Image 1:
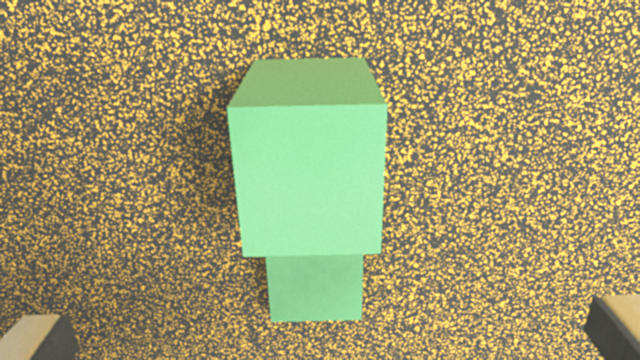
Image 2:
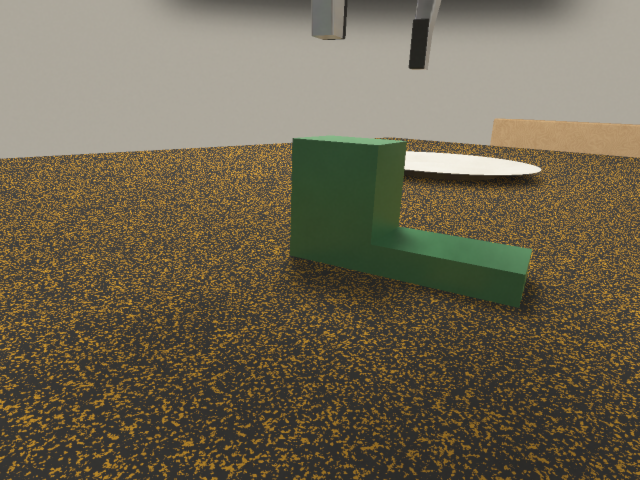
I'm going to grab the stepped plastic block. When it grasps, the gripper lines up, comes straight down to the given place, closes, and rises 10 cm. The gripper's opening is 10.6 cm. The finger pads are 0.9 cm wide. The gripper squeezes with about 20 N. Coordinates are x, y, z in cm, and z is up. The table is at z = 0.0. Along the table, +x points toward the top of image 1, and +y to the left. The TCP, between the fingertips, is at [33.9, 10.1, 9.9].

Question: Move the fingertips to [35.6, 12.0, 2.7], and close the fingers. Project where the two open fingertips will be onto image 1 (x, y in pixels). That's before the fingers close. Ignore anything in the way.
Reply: [107, 135] and [428, 124]

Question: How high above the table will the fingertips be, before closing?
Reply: 2.7 cm

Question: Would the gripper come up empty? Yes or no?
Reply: No

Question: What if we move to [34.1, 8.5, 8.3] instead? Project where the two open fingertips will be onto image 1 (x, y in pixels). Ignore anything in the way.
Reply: [172, 275] and [620, 259]
